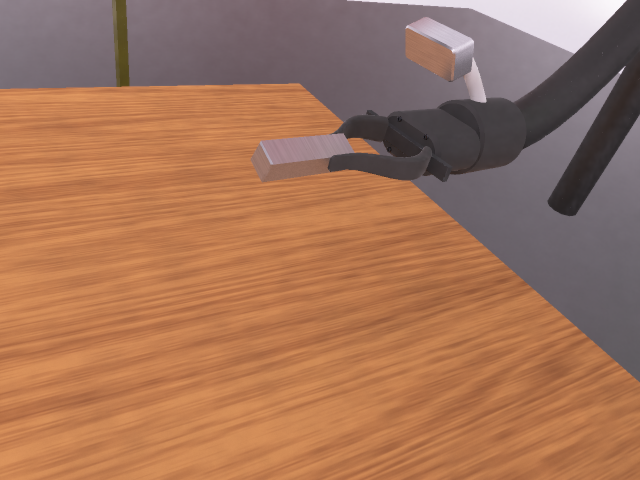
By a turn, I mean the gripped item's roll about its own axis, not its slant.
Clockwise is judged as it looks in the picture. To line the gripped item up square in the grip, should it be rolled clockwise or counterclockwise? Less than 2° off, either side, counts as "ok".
counterclockwise
